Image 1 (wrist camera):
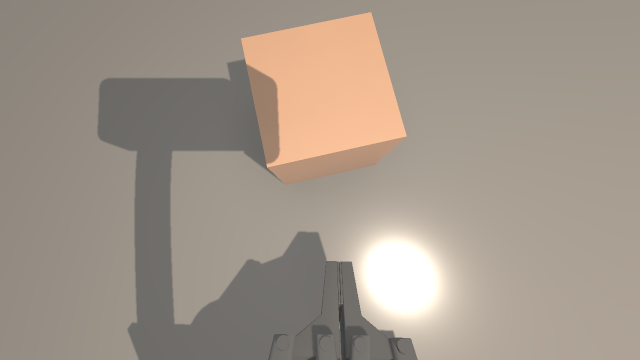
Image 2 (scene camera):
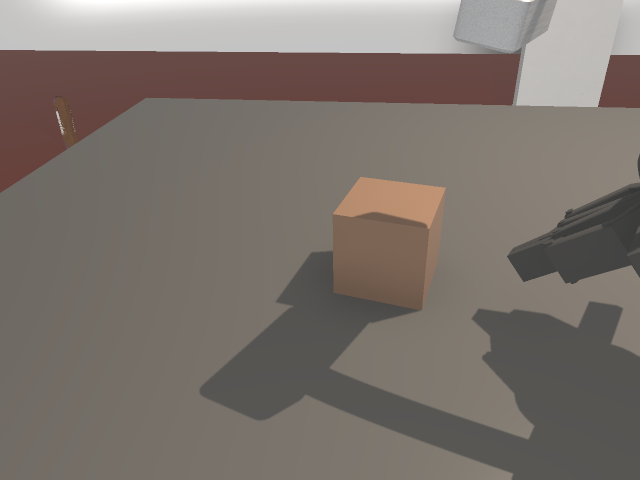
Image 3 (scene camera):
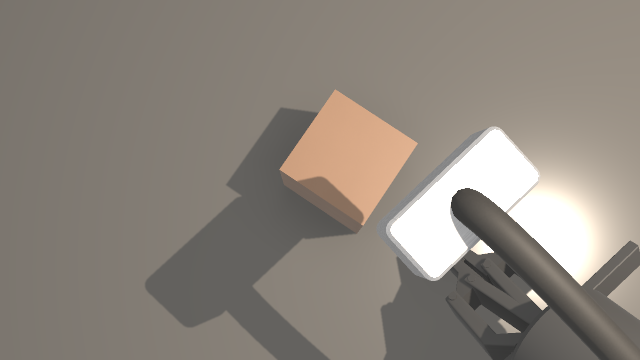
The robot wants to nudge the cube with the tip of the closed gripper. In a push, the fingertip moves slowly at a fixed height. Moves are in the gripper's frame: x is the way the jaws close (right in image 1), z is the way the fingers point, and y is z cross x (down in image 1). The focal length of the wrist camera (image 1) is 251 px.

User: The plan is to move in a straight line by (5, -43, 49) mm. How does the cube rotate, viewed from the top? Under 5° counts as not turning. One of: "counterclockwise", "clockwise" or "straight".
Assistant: counterclockwise

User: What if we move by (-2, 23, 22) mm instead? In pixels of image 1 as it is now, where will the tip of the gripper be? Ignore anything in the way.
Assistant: (331, 258)
